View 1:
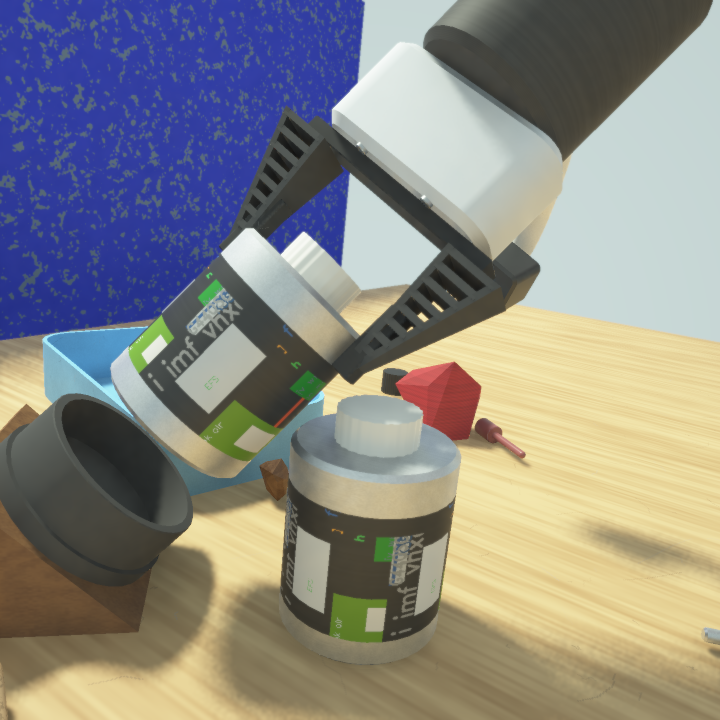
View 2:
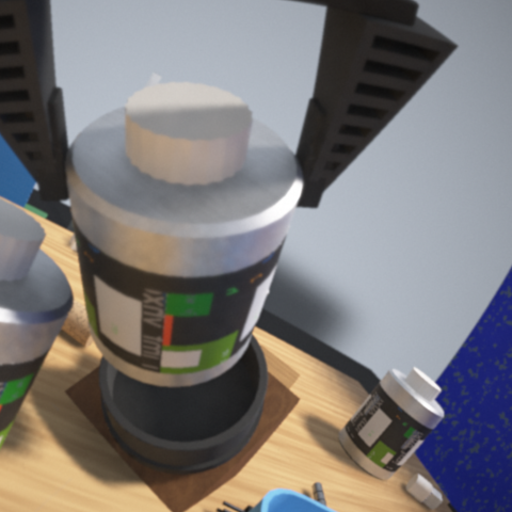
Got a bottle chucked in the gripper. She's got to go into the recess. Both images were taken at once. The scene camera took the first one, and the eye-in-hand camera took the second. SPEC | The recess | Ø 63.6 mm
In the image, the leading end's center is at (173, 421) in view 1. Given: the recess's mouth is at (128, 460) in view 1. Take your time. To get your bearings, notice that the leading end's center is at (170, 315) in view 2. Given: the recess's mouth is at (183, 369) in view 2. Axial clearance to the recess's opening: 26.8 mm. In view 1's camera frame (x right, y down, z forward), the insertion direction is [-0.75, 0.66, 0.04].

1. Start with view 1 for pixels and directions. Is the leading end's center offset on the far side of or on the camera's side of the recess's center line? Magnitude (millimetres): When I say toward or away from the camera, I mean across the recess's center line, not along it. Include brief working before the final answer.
View 1: leading end at (173, 421), recess at (128, 460)
View 2: leading end at (170, 315), recess at (183, 369)
Let g be the gap along the axis, d the offset away from view 1's camera, and s the offset downward in view 1
s ≈ 0.3 mm
In view 1 it looks 20.8 mm out along the axis: 0.92 g + 0.39 d = 20.8
In view 2 it looks 20.0 mm out along the axis: 0.48 g - 0.73 d - 0.48 s = 20.0
Solving: g = 26.8 mm, d = -10.0 mm
So: Camera's side, 10.0 mm
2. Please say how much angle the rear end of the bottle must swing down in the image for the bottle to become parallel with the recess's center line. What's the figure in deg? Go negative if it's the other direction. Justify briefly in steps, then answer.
Leading end at (173, 421)
50 mm back along its center line: (268, 327)
If it were straight, that would be at (273, 333)
The difference has a component of 8.0 px up in the image
At about 2.72 px/mm, that's 8.0 / 2.72 = 2.9 mm
Its rear end leans asin(2.9 / 50) = 3° that way, so its leading end points down in the image
So: +3
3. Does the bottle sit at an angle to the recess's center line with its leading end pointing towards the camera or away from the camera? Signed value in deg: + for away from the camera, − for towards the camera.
-2
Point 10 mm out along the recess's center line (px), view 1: (147, 443)
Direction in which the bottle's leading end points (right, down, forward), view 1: [-0.71, 0.71, 0.02]
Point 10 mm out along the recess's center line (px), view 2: (184, 357)
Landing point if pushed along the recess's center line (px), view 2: (171, 351)
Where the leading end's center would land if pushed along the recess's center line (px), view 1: (121, 468)
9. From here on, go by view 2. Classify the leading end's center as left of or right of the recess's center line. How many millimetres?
Left, 5.4 mm
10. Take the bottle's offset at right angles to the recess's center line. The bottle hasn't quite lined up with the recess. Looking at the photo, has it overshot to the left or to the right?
It has overshot to the left.
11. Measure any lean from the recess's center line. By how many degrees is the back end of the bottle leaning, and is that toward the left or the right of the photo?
4°, toward the right.
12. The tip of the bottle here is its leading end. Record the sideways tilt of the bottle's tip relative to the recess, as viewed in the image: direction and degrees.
Left, 4°
